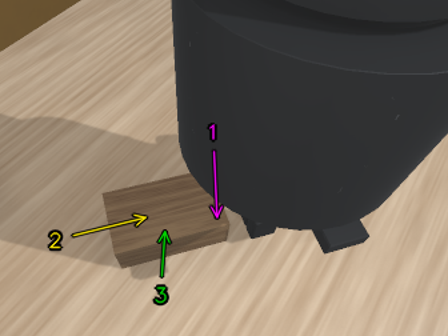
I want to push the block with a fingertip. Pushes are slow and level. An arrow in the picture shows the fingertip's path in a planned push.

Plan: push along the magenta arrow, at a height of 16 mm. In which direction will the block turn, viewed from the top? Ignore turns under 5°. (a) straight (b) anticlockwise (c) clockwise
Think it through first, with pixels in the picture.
The push goes from [214, 151] to [217, 217].
In the picture, it goes mostly down.
The center of mass is at [165, 217]. Projected to the push's height, it's at [165, 212].
The push's line passes right of the center of mass.
Pushing down, right of the center of mass, turns it clockwise.
Answer: c
